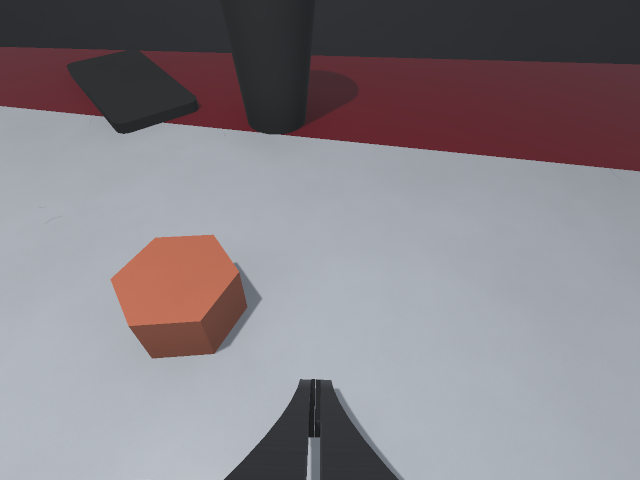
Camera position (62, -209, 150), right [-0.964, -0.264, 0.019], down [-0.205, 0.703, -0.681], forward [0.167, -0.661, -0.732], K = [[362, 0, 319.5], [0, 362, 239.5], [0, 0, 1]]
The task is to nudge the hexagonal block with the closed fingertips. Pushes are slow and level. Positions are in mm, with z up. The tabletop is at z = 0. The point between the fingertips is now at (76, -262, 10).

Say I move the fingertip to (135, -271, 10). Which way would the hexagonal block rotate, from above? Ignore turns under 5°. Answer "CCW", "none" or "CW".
CW

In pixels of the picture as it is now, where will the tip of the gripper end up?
(188, 326)

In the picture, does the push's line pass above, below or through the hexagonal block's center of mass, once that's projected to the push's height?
Below it

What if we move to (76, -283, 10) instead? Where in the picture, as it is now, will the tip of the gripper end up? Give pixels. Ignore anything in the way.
(329, 336)

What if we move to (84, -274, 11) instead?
(303, 349)

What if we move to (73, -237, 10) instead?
(302, 457)

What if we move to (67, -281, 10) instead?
(349, 345)

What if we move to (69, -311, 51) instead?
(366, 227)
